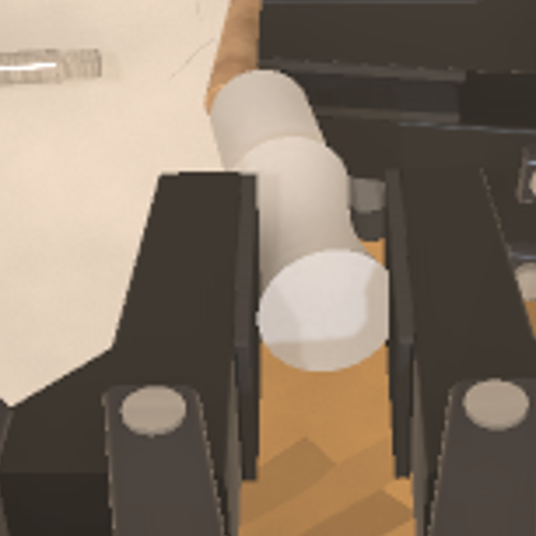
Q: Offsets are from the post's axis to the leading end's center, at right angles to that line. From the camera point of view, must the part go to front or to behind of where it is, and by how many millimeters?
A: To behind, 2 mm
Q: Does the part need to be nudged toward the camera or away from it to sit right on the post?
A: Away from it
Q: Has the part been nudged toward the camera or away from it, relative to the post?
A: Toward it
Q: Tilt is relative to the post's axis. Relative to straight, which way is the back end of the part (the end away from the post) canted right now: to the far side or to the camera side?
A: Camera side
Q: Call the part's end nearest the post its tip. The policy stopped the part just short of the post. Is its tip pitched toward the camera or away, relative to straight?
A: Its tip is pitched away from the camera.
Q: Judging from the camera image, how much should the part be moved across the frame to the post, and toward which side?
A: 4 mm toward the left
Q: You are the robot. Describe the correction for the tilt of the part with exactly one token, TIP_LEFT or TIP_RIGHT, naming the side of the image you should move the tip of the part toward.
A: TIP_RIGHT
